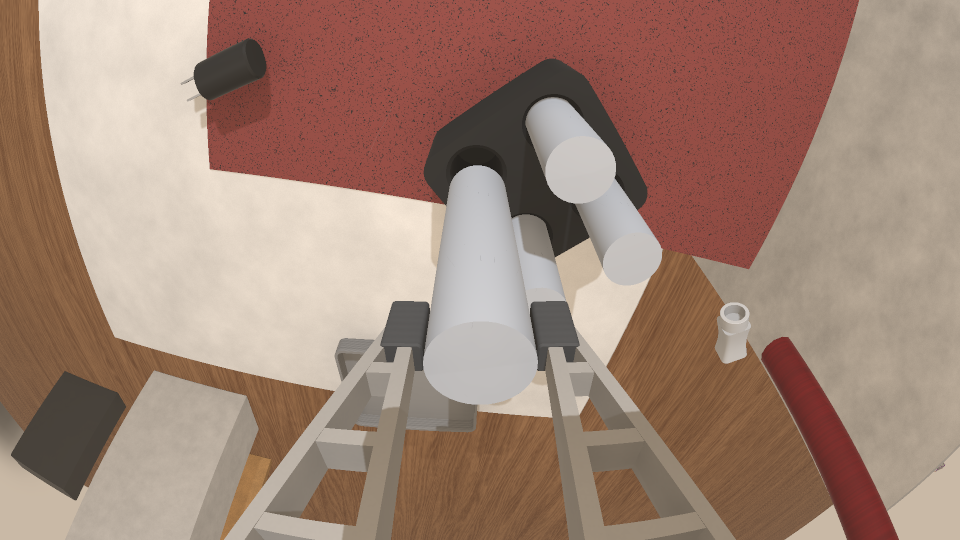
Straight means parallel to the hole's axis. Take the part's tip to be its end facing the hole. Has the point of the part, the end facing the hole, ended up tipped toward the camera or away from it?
Away from it

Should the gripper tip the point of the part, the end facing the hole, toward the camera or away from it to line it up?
Toward the camera
